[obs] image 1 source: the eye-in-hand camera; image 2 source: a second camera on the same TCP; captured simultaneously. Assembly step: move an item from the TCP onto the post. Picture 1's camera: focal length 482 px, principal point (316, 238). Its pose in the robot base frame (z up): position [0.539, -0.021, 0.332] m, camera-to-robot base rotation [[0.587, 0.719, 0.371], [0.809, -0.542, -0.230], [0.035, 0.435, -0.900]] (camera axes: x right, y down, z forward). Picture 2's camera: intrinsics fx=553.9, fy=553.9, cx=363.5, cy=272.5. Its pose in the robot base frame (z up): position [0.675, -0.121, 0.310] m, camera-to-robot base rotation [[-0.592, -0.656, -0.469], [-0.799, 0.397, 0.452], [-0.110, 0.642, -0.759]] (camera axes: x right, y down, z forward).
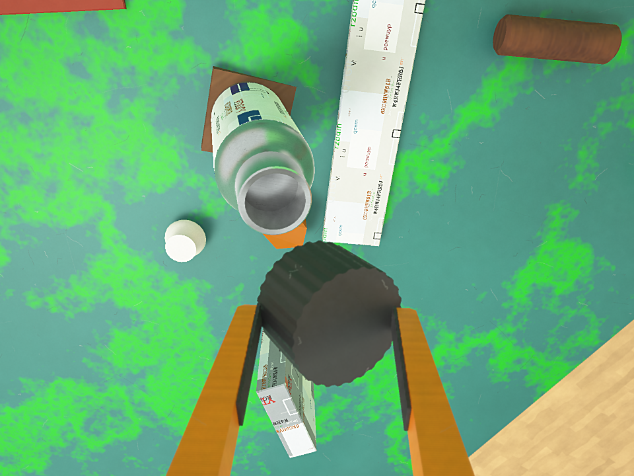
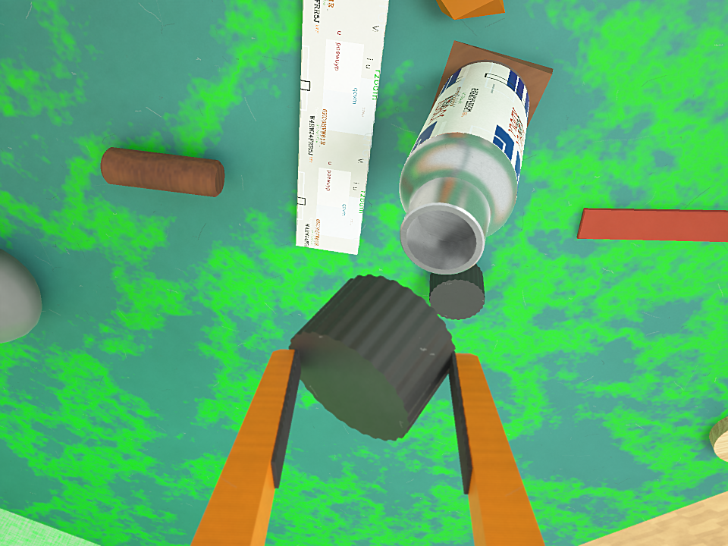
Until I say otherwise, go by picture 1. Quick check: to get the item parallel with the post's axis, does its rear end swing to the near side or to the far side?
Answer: Far side
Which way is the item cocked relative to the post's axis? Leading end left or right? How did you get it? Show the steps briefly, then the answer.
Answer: Leading end at (310, 295)
20 mm back along its center line: (350, 328)
If it were straight, that would be at (325, 341)
The difference has a component of 27.6 px right
At about 4.09 px/mm, that's 27.6 / 4.09 = 6.7 mm
Its rear end leans asin(6.7 / 20) = 20° that way, so its leading end points left
So: Left
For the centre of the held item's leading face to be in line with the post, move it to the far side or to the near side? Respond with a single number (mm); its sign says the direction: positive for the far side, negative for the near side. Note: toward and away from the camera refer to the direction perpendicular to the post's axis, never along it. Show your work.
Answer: Picture 1: leading end at (310, 295), post at (275, 202)
Picture 2: leading end at (395, 328), post at (440, 241)
Let g be the gap along the axis, d the offset away from picture 1's camera, and s the offset to the right in picture 1
s ≈ 1.1 mm
In picture 1 it looks 27.5 mm out along the axis: 0.42 g + 0.91 d - 0.01 s = 27.5
In picture 2 it looks 23.0 mm out along the axis: 0.57 g - 0.75 d + 0.34 s = 23.0
Solving: g = 49.4 mm, d = 7.4 mm
So: -7.4
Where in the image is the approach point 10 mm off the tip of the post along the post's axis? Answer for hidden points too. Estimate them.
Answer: (279, 214)
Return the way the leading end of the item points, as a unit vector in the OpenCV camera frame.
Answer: [-0.50, -0.31, 0.81]
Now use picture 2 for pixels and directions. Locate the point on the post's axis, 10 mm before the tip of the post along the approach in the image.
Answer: (435, 259)
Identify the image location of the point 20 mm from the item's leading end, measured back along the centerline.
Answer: (346, 387)
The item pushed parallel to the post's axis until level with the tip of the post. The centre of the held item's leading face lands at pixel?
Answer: (433, 221)
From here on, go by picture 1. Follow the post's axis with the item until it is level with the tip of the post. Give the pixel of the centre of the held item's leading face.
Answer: (284, 218)
